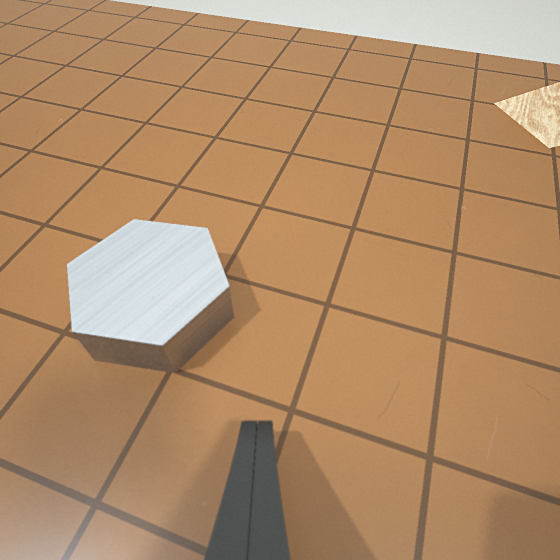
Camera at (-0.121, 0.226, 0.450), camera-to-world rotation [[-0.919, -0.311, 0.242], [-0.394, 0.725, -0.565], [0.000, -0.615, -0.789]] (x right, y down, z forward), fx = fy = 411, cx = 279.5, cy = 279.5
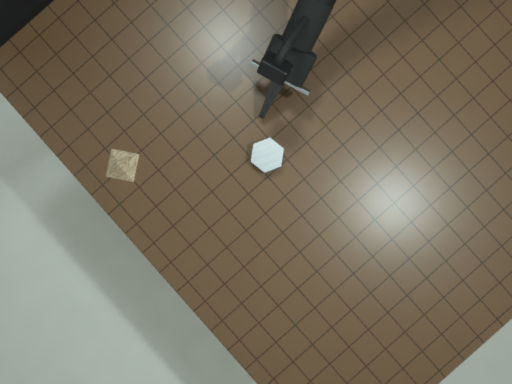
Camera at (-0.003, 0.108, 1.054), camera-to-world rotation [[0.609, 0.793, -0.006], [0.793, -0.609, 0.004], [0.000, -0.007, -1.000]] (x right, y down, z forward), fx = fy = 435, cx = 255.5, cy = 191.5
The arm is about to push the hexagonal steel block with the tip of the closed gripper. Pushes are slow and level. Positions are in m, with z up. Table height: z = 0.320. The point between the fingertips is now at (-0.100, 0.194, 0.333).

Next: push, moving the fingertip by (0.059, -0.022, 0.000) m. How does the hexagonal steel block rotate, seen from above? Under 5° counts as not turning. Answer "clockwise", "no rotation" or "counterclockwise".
clockwise
